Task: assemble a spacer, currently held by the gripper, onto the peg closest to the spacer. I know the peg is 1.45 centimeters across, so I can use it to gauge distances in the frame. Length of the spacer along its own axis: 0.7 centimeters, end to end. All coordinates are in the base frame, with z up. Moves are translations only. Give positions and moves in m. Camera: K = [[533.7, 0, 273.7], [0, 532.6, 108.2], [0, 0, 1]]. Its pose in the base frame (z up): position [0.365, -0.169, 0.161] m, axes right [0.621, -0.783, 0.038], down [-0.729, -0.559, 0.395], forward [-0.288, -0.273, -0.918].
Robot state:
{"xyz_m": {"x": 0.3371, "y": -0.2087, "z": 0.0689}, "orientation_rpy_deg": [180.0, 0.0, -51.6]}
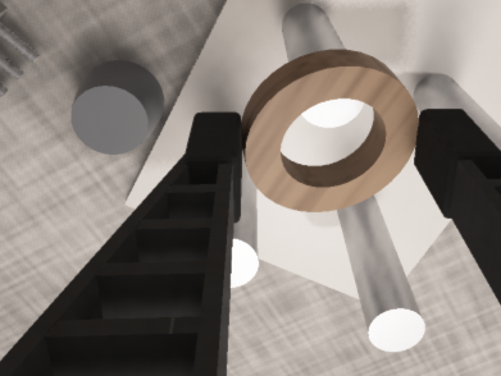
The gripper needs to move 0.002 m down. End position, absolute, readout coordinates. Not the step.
{"x": 0.3371, "y": -0.2087, "z": 0.0669}
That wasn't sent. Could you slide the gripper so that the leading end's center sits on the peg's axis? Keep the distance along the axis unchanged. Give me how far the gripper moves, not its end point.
{"x": 0.0044, "y": 0.0011, "z": 0.0000}
